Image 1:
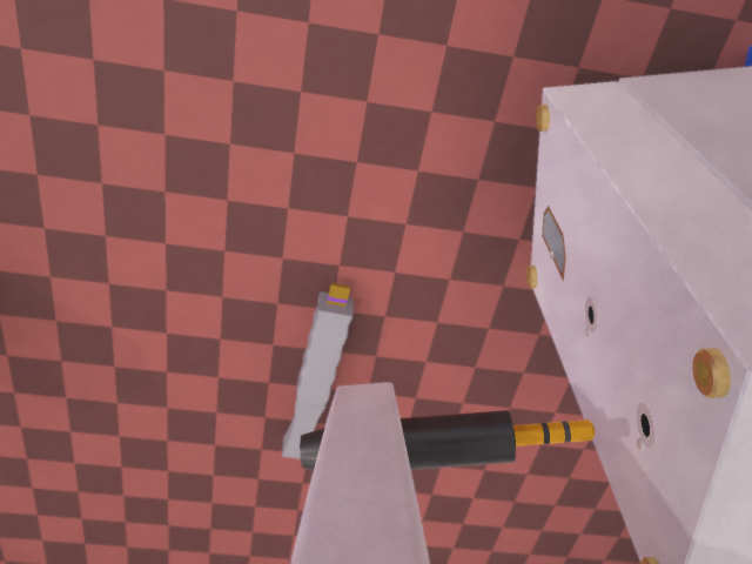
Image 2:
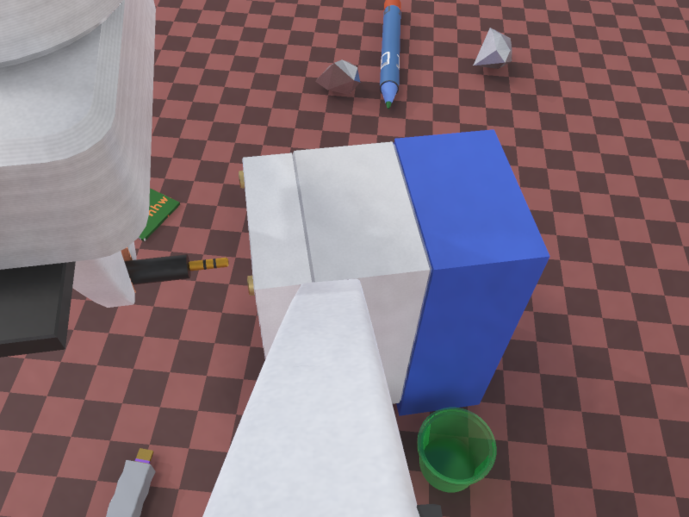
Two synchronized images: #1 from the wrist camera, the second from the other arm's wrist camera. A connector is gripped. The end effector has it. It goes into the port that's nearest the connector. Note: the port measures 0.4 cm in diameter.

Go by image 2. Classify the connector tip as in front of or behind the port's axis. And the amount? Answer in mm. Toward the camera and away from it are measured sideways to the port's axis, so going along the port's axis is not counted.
0.1 mm in front
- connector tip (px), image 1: [592, 429]
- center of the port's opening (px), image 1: [645, 425]
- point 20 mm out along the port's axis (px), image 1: [527, 434]
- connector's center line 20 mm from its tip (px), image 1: [475, 438]
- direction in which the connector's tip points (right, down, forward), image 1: [1.00, -0.08, -0.03]
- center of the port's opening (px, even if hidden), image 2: [253, 258]
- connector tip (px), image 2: [228, 261]
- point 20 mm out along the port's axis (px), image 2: [196, 265]
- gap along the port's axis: 8.9 mm
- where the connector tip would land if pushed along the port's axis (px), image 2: [253, 259]
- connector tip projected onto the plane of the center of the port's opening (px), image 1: [645, 425]

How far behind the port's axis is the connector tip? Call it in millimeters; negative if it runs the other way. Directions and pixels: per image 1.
0.1
